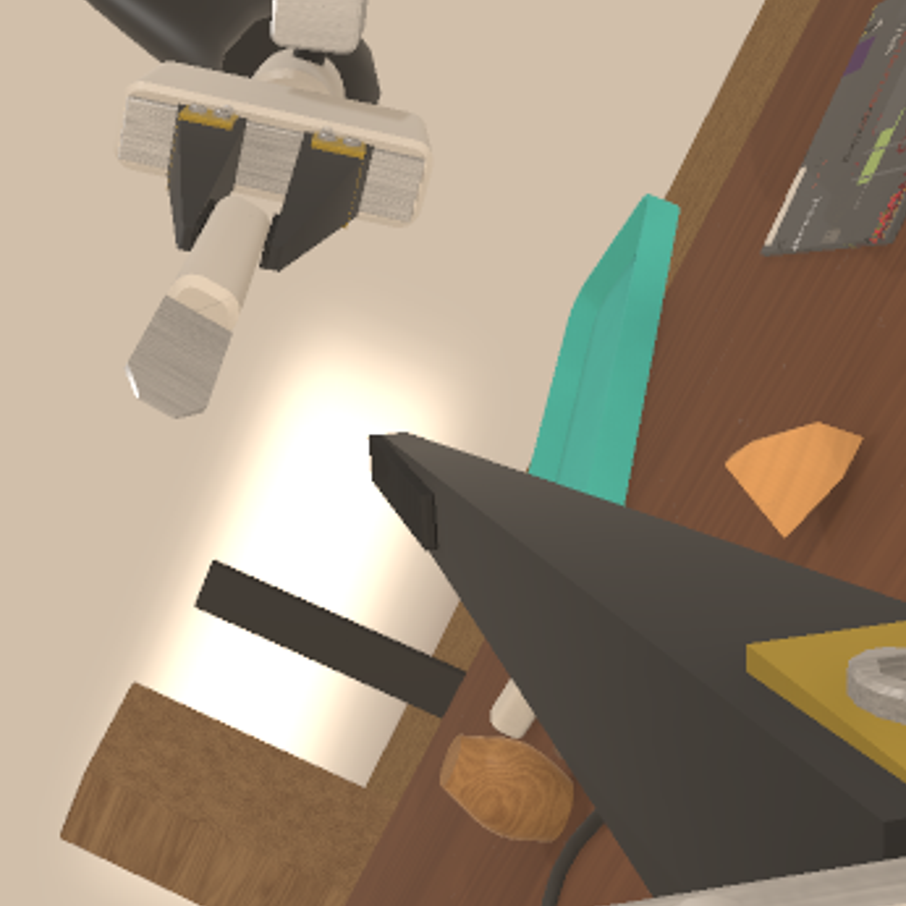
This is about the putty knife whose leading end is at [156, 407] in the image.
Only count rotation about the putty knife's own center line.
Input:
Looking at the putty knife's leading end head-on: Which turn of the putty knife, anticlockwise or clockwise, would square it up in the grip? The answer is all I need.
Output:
Anticlockwise

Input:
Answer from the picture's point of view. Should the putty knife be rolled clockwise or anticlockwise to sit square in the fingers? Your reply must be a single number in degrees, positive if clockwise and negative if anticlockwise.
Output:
-18

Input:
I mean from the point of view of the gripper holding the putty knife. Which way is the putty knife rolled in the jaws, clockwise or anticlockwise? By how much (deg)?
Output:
18 degrees anticlockwise
